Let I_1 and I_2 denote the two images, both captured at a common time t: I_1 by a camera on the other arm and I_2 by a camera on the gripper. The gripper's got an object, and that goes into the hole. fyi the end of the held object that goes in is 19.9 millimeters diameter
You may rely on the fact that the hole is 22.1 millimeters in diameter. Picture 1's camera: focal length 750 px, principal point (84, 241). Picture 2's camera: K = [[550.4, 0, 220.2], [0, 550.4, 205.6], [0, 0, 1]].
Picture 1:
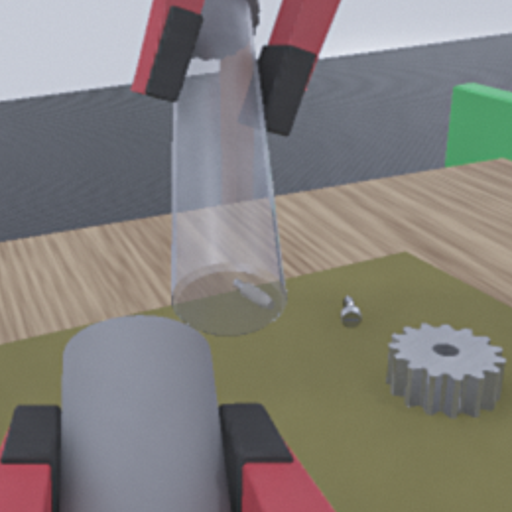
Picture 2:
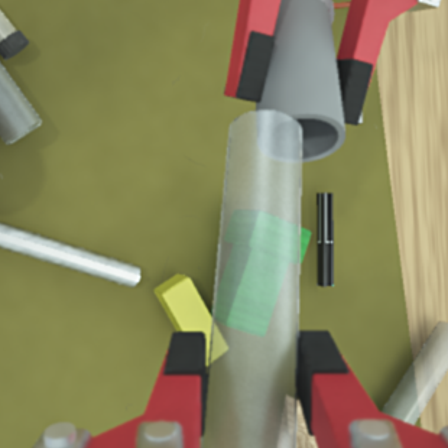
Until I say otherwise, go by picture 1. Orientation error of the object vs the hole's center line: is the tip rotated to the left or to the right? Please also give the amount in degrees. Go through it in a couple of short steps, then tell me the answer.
Tip at (228, 305)
50 mm back along its center line: (218, 127)
If it were straight, that would be at (200, 120)
The difference has a component of 17.6 px to the right
At about 4.64 px/mm, that's 17.6 / 4.64 = 3.8 mm
Its rear end leans asin(3.8 / 50) = 4° that way, so its tip points to the left
So: left, 4 deg
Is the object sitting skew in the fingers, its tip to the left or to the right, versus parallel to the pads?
left
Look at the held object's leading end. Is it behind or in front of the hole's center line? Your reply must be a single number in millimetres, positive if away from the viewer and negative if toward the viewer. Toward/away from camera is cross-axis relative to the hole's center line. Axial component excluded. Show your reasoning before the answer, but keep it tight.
Picture 1: tip at (228, 305), hole at (136, 358)
Picture 2: tip at (265, 129), hole at (301, 140)
Let g be the gap along the axis, d the offset away from picture 1's camera, and s the offset to the right in picture 1
s ≈ 16.9 mm
In picture 1 it looks 8.6 mm out along the axis: 0.84 g - 0.54 d + 0.04 s = 8.6
In picture 2 it looks -3.8 mm out along the axis: 0.84 g + 0.43 d - 0.34 s = -3.8
Solving: g = 5.5 mm, d = -6.2 mm
So: -6.2
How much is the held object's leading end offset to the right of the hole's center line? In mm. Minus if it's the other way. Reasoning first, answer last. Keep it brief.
Tip at (228, 305), hole at (136, 358)
Gap along the axis ≈ 5.5 mm
Pushed straight in, it lands at (232, 331)
Its miss has a component of 98.2 px to the right
Scale that way ≈ 5.81 px/mm
Offset = 98.2 / 5.81 = 16.9 mm
So: 16.9
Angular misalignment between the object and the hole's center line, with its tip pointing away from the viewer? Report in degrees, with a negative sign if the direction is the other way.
-3
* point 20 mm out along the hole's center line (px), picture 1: (132, 271)
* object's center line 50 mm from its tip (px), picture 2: (255, 308)
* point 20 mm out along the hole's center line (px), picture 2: (306, 199)
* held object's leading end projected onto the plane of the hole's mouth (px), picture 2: (264, 113)
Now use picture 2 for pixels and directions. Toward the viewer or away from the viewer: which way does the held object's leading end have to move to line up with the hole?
away
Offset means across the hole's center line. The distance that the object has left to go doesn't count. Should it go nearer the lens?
No
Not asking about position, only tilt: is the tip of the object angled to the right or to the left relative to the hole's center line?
right
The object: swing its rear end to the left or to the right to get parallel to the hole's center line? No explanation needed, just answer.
right
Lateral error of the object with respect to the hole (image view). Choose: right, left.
Left
